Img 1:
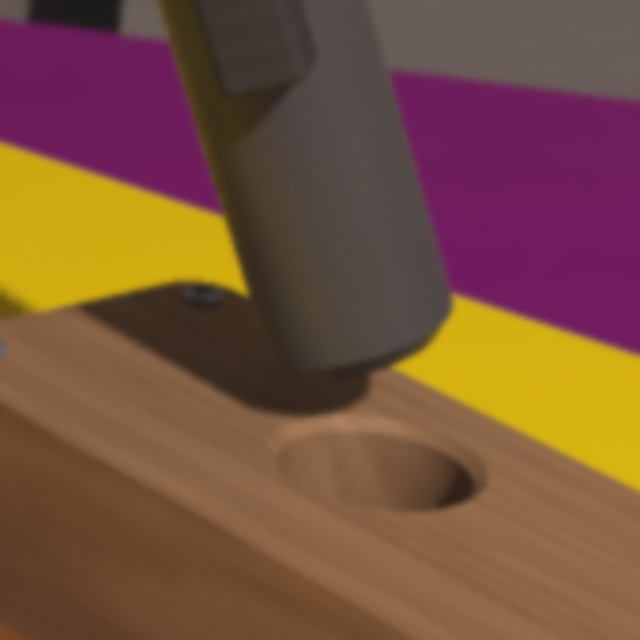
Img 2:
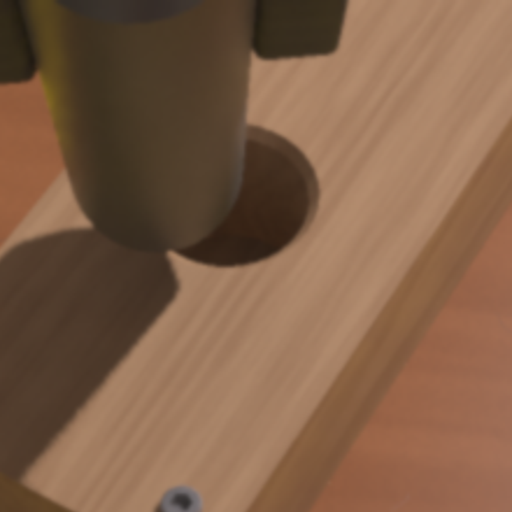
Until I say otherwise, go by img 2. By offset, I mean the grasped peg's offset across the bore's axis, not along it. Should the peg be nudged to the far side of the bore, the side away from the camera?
Yes

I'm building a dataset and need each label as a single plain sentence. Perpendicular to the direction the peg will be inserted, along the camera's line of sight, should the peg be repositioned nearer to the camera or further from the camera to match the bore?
It should be repositioned further from the camera.

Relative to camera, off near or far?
Near

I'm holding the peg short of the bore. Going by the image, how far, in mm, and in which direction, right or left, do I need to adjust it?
7.2 mm, right

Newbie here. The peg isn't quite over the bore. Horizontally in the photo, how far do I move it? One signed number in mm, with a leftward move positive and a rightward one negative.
-7.2 mm

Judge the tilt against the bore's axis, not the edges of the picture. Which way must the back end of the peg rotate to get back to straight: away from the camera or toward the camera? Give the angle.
Away from the camera, 23.8°
